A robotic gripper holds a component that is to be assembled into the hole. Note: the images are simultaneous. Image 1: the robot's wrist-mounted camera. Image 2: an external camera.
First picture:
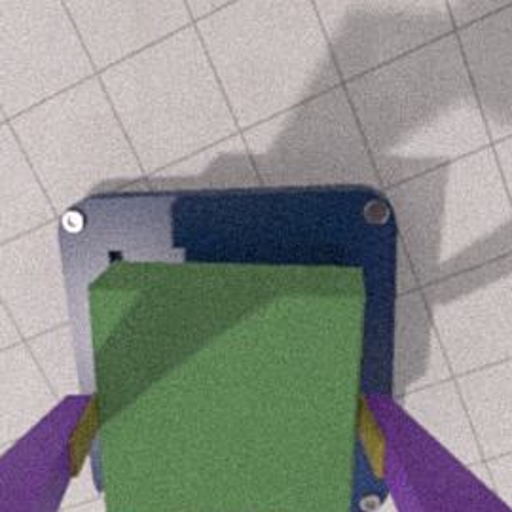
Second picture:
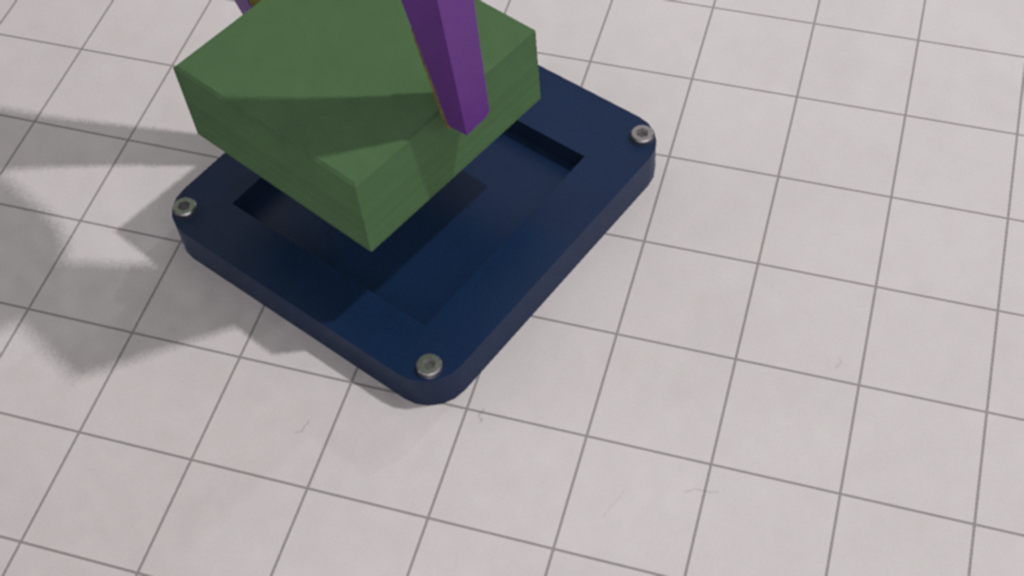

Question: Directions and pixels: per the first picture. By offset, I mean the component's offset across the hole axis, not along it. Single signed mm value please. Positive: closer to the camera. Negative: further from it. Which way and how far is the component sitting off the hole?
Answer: 6

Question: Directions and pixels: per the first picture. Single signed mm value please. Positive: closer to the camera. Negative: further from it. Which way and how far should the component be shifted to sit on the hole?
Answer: -6

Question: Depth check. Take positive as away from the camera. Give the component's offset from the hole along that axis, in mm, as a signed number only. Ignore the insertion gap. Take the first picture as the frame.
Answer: -6

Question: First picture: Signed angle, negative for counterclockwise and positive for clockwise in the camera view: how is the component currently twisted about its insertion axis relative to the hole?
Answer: 3°

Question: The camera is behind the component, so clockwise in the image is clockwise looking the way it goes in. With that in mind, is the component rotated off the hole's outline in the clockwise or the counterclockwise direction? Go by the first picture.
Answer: It's rotated off in the clockwise direction.

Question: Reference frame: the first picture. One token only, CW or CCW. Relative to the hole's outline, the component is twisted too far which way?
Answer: CW

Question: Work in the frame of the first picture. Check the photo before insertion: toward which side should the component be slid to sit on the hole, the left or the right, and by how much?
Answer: The left, 3 mm

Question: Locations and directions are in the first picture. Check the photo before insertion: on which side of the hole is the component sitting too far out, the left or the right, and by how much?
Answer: The right, 3 mm
